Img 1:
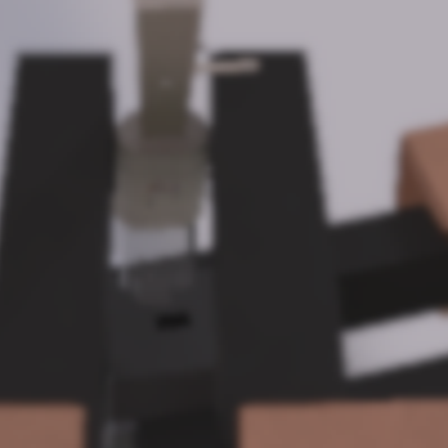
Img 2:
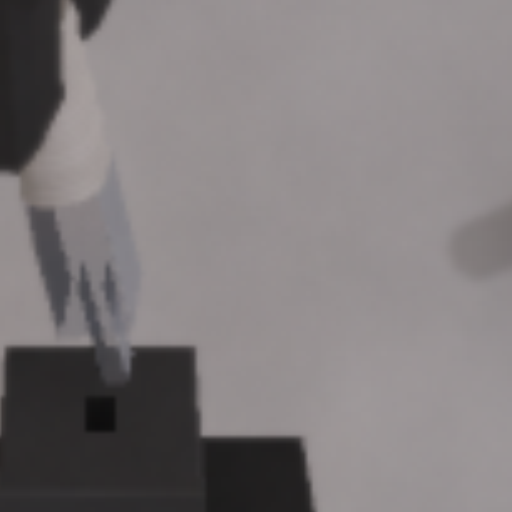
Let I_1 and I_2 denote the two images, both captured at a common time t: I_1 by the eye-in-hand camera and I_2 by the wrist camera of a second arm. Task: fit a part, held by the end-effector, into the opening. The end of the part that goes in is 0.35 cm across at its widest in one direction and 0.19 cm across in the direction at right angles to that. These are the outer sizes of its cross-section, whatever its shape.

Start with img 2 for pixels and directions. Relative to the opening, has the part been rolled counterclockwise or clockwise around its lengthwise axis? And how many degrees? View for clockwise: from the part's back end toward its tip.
Hard to tell from this view: somewhere between 29.0 degrees clockwise and 5.0 degrees counterclockwise. I'd look again from closer, or from another side.

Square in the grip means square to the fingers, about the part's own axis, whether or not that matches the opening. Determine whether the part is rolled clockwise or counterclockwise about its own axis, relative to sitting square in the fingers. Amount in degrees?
Hard to tell from this view: probably between 3.0 degrees clockwise and 31.0 degrees counterclockwise. I'd look again from closer, or from another side.

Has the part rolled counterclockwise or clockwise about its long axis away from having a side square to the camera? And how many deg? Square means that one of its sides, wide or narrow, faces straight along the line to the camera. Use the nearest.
Unclear from this view: somewhere between 26.0 degrees clockwise and 12.0 degrees counterclockwise. A closer look or another angle would help.

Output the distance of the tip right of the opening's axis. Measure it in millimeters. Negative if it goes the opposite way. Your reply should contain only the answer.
1

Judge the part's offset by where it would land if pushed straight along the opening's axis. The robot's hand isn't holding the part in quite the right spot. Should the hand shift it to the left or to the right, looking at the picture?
It should shift it to the left.

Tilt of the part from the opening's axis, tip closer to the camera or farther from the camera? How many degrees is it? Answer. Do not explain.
closer, 3.0 degrees

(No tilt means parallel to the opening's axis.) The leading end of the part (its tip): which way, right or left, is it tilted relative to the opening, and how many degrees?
Right, 11.7°

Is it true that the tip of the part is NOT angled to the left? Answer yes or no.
yes

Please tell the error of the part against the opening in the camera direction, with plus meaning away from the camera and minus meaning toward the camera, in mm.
+2 mm

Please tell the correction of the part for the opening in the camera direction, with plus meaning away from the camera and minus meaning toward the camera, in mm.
-2 mm
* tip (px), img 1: [153, 297]
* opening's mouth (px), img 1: [173, 320]
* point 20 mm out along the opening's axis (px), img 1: [182, 187]
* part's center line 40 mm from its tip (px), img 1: [166, 58]
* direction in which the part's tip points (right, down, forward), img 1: [0.03, 0.69, 0.72]
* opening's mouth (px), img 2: [99, 413]
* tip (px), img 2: [118, 369]
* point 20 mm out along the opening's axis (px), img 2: [98, 196]
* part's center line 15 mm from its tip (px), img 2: [75, 205]
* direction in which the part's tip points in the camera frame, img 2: [0.26, 0.78, 0.57]
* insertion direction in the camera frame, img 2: [0.06, 0.76, 0.64]
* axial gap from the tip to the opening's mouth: 3 mm
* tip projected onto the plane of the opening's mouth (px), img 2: [118, 396]
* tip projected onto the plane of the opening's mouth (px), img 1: [152, 314]
